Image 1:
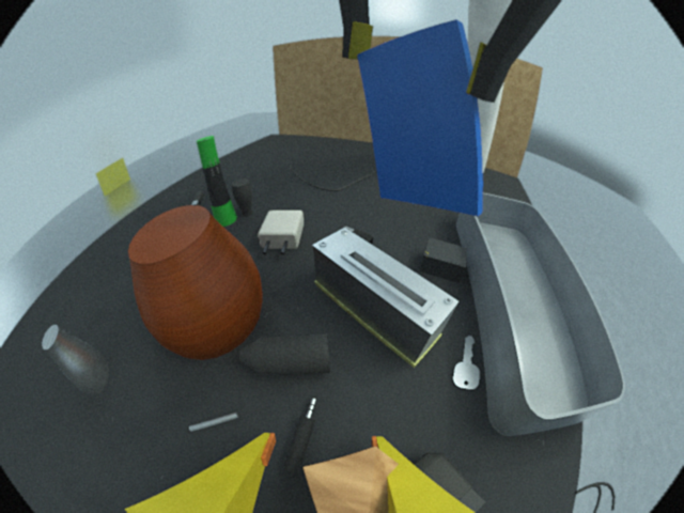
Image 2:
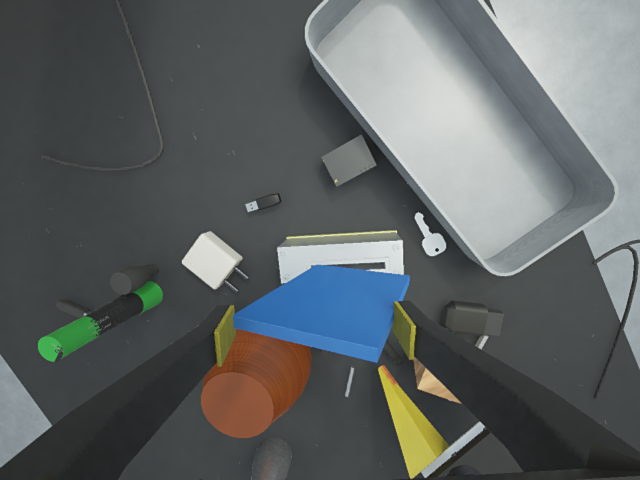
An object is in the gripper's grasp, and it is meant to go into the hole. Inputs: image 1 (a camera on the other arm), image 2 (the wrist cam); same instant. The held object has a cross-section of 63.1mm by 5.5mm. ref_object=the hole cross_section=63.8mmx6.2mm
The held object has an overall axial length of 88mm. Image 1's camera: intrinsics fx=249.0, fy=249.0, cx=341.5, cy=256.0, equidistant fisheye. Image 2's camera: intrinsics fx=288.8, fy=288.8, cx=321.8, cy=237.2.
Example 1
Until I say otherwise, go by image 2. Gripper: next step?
Swing the object's back end 17 deg right, pivoting on its leading end. Turn it 5 deg counterclockwise, as seen from its back end. Shift the object 9.4 mm left and 12.8 mm to the far side. Then push it straight in.
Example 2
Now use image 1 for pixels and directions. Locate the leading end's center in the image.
(425, 203)
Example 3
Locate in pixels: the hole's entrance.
(385, 276)
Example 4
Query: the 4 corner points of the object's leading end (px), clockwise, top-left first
(380, 197), (386, 195), (482, 213), (477, 216)
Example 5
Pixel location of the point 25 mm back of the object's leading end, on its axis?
(422, 157)
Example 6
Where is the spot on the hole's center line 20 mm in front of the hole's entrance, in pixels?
(389, 253)
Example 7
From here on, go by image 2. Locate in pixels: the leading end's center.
(360, 273)
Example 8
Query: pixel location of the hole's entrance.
(347, 267)
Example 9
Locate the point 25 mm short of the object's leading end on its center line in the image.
(348, 285)
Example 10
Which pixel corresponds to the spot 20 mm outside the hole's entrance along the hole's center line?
(346, 274)
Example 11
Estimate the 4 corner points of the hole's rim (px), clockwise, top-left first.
(310, 265), (385, 262), (385, 269), (311, 272)
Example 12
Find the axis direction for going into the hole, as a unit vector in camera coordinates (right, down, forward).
[0.11, -0.19, 0.97]
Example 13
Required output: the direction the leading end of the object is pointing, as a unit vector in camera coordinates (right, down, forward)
[0.40, -0.17, 0.90]
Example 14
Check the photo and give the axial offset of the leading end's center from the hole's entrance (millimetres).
54.2
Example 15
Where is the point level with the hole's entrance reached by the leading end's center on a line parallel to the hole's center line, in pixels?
(359, 253)
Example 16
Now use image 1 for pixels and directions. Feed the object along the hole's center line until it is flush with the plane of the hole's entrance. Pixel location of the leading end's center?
(408, 275)
